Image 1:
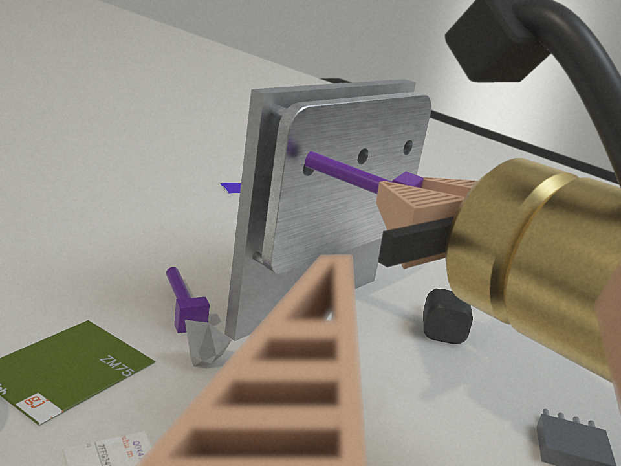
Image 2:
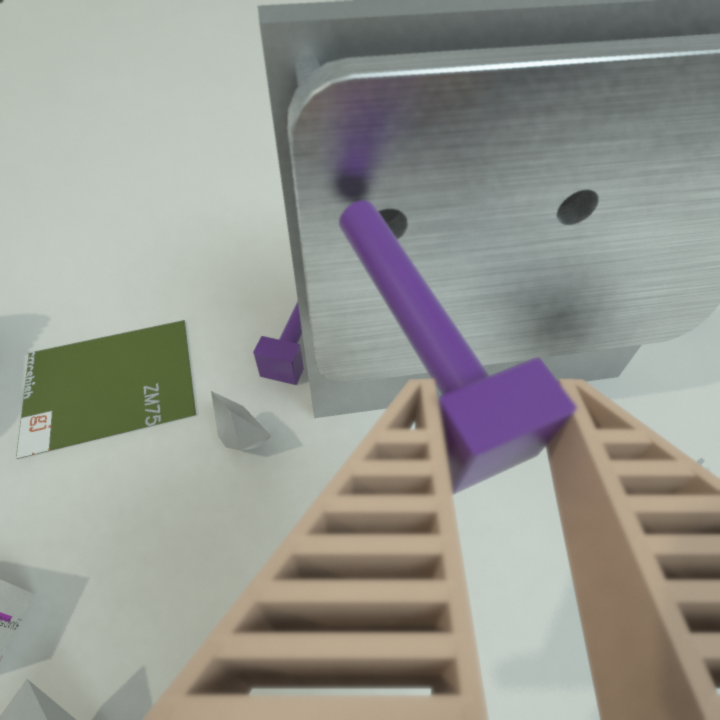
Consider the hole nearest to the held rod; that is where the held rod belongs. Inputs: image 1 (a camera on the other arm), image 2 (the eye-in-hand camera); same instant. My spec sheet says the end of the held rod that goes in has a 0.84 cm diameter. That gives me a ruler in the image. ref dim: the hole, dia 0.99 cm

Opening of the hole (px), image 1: (309, 167)
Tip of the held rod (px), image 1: (308, 158)
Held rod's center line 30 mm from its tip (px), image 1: (361, 179)
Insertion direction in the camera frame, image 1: [-0.73, -0.37, 0.58]
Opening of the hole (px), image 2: (386, 226)
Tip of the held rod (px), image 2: (357, 217)
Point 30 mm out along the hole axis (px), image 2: (415, 324)
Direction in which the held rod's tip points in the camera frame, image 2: [-0.41, -0.78, 0.48]
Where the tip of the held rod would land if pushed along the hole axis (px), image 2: (353, 203)
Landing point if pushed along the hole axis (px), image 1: (301, 155)
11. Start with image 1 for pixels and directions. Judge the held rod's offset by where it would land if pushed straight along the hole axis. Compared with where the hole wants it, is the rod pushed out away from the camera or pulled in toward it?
Pulled in
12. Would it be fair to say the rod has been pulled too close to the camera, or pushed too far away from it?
pulled
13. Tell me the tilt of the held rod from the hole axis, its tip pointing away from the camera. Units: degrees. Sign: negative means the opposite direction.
-16
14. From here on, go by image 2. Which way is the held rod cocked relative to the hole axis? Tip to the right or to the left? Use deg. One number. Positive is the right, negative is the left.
-14
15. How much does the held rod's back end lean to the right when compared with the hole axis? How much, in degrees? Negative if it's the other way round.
14
